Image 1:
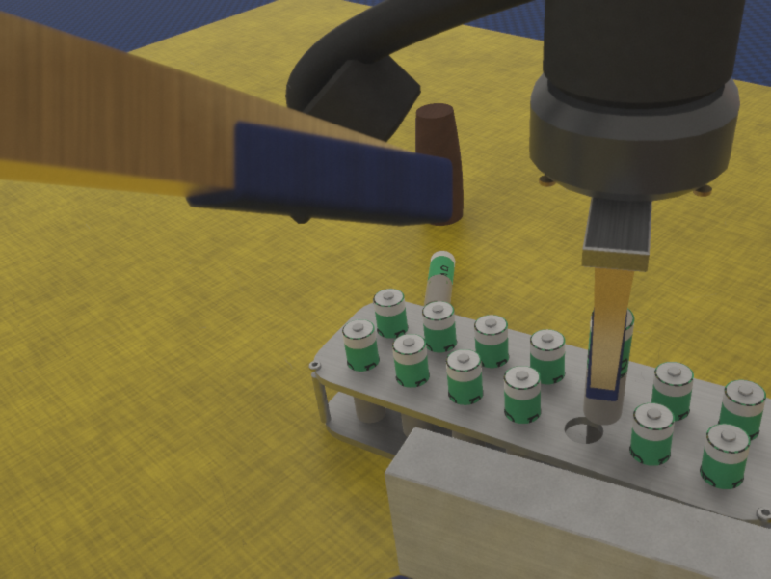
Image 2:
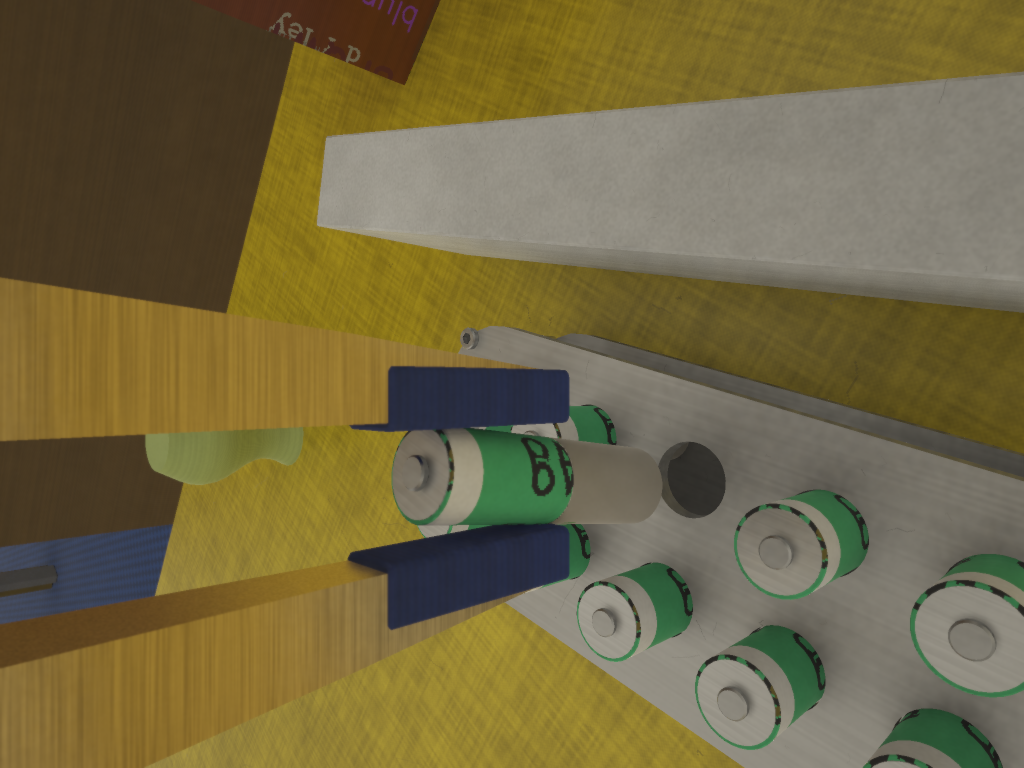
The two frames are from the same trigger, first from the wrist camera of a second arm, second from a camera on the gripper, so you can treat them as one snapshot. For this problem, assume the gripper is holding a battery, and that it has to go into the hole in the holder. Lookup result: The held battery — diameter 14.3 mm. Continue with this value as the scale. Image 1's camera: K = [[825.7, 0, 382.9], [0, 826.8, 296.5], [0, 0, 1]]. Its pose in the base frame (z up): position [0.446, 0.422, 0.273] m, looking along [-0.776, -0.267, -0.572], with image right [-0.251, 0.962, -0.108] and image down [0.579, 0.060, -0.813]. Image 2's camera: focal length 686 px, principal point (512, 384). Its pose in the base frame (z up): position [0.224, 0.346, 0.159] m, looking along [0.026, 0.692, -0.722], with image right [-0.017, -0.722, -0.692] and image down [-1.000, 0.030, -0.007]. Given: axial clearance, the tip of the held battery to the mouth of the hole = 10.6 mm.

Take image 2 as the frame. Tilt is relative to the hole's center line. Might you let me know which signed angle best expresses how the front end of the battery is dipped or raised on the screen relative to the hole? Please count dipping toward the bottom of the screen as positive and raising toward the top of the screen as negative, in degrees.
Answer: +7.7°
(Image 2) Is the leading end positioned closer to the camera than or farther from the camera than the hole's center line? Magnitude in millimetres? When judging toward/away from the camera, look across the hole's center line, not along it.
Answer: 6.4 mm farther
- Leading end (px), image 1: (602, 410)
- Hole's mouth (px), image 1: (583, 430)
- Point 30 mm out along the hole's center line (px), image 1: (586, 371)
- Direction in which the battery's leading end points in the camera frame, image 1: [0.11, 0.73, 0.68]
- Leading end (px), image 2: (631, 485)
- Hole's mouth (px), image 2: (690, 479)
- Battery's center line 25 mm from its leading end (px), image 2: (541, 480)
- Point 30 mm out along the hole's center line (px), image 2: (597, 497)
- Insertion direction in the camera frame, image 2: [0.69, 0.01, 0.72]
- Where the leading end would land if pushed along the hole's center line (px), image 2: (661, 479)
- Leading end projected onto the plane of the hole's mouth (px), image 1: (601, 431)
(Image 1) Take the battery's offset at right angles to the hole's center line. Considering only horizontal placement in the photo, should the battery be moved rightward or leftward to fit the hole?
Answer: It should be moved leftward.
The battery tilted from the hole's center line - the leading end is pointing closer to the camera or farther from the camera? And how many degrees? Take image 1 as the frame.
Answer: 7.5° farther
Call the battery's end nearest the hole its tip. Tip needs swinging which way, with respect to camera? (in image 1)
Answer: Toward the camera.
